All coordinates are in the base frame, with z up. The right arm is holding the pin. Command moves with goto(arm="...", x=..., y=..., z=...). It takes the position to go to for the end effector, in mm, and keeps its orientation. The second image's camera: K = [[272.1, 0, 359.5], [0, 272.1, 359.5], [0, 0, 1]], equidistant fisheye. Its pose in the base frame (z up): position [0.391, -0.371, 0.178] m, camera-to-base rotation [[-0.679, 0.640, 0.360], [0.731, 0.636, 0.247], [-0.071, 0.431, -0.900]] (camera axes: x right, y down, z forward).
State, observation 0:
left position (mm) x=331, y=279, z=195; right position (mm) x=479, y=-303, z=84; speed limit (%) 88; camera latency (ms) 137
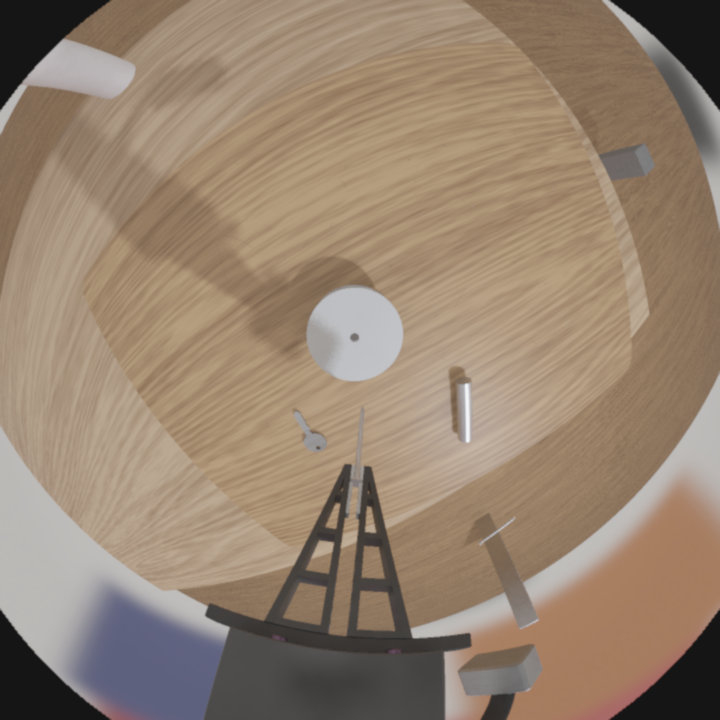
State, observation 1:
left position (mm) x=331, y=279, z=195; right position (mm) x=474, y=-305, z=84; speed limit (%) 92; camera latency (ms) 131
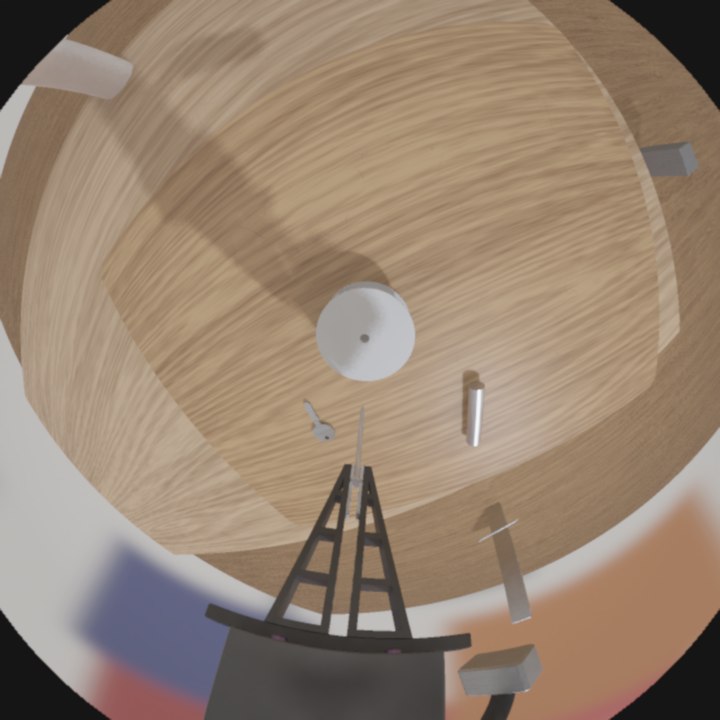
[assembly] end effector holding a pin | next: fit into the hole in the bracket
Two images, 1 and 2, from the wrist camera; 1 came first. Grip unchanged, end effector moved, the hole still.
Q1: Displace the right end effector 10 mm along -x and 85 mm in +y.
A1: goto(arm="right", x=464, y=-220, z=84)

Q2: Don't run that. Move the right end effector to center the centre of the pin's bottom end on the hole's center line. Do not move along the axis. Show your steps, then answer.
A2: Now at x=474, y=-305, z=84
Move by x=-33, y=-30, z=0
x: 474 - 33 = 441
y: -305 - 30 = -335
z: 84 + 0 = 84
Answer: goto(arm="right", x=441, y=-335, z=84)
